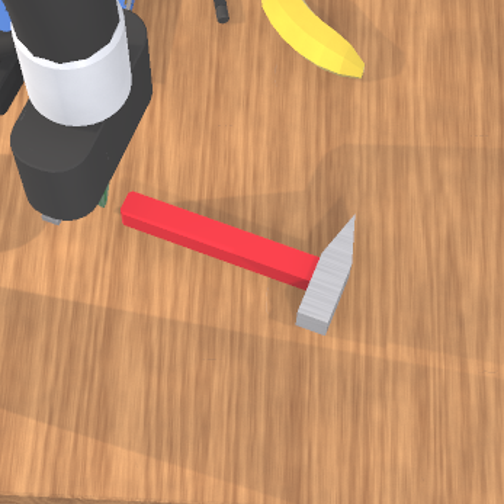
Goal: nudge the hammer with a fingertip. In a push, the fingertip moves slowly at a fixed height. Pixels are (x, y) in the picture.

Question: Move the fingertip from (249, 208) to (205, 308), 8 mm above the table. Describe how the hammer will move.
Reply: It slides, and turns counterclockwise by about 45° (seen from above).
